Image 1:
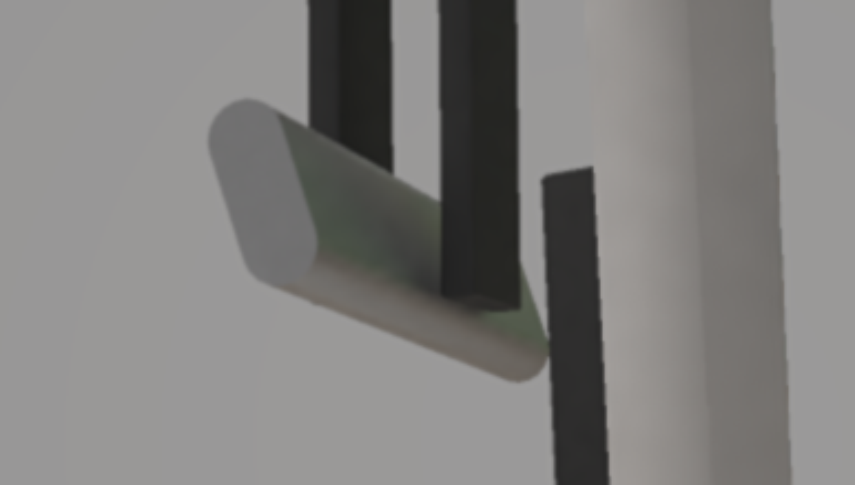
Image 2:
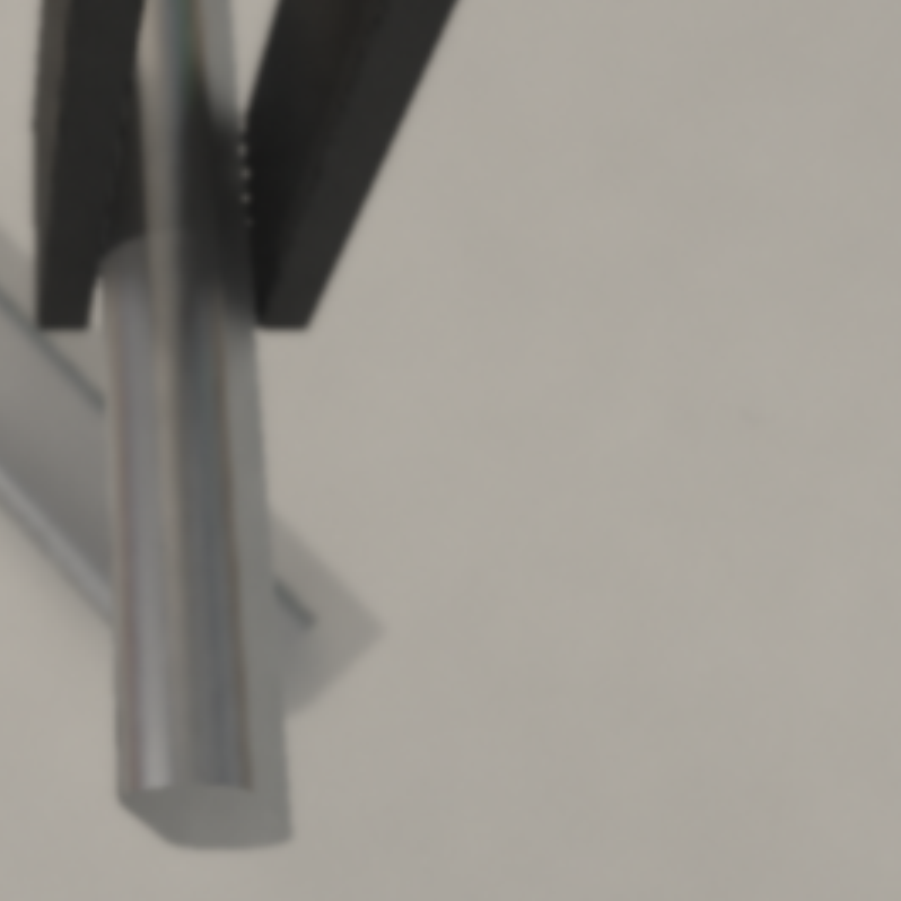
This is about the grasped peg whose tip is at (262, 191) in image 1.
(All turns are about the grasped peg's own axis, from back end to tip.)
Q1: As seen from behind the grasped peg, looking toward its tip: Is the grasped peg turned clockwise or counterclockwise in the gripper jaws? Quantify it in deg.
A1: 19 degrees clockwise

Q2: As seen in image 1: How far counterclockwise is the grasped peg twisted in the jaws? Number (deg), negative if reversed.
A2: +19
